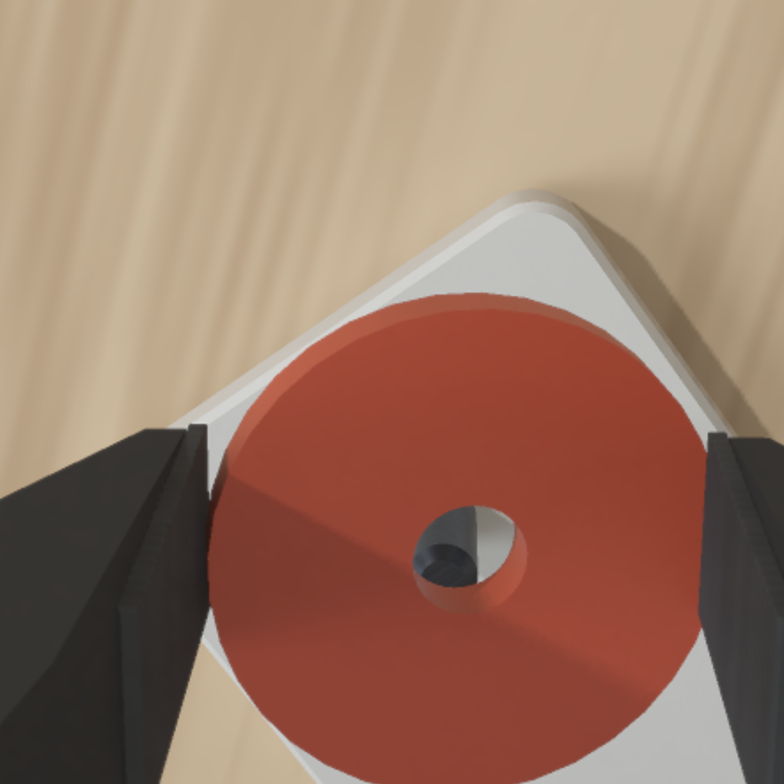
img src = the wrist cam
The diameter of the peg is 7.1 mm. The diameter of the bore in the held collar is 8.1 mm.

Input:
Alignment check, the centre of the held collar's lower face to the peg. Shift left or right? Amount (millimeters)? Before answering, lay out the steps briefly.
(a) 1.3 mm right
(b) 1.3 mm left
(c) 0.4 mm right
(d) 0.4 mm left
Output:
Leading end at (458, 535), peg at (443, 581)
Gap along the axis ≈ 52.0 mm
Pushed straight on, it lands at (458, 327)
Its miss has a component of 13.0 px right
Scale that way ≈ 10.1 px/mm
Offset = 13.0 / 10.1 = 1.3 mm
Final answer: b
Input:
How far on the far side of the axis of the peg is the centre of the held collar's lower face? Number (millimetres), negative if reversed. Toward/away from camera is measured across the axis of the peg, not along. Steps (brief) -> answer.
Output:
Leading end at (458, 535), peg at (443, 581)
Gap along the axis ≈ 52.0 mm
Pushed straight on, it lands at (458, 327)
Its miss has a component of 253.9 px towards the camera
Scale that way ≈ 9.49 px/mm
Offset = 253.9 / 9.49 = 26.8 mm
Final answer: -26.8
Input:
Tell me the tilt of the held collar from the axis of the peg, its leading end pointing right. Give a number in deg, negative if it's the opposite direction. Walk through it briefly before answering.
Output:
Leading end at (458, 535)
10 mm back along its center line: (485, 592)
If it were straight, that would be at (458, 593)
The difference has a component of 26.4 px right
At about 15.07 px/mm, that's 26.4 / 15.07 = 1.8 mm
Its back end leans asin(1.8 / 10) = 10° that way, so its leading end points left
Final answer: -10
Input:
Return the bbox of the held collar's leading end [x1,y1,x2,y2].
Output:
[204, 291, 702, 762]
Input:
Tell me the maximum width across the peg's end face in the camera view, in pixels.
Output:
45 px
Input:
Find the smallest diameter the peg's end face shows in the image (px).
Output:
41 px
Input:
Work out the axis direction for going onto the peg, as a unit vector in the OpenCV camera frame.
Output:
[0.02, -0.28, 0.96]
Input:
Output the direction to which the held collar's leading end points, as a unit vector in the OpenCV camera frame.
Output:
[-0.16, -0.27, 0.95]
